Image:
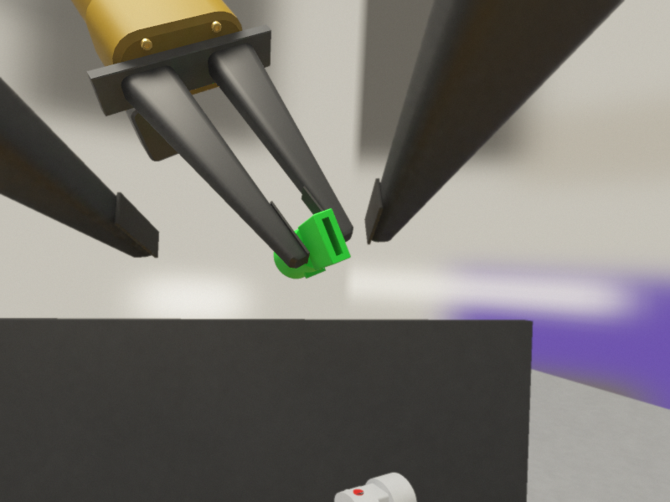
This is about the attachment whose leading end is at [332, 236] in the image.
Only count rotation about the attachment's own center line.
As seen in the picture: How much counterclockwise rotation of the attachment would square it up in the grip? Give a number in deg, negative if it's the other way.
+6
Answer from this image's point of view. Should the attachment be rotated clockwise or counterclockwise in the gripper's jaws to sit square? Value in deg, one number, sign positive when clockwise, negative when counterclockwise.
-6
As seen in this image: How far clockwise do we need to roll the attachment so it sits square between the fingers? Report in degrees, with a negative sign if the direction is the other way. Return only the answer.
-6
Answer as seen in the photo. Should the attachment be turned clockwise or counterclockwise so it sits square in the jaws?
Counterclockwise
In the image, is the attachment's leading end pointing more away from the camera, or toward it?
Toward
